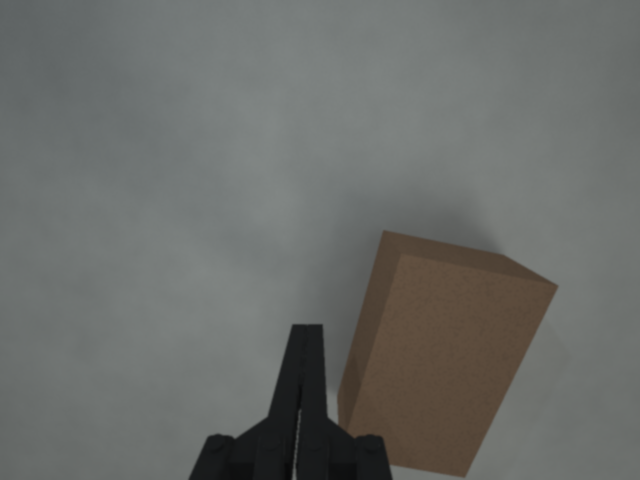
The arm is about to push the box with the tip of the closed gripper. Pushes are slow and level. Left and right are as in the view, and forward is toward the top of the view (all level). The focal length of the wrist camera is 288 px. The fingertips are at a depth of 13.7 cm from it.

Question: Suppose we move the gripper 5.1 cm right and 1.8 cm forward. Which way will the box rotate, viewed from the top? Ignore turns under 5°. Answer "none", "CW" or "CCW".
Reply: CW
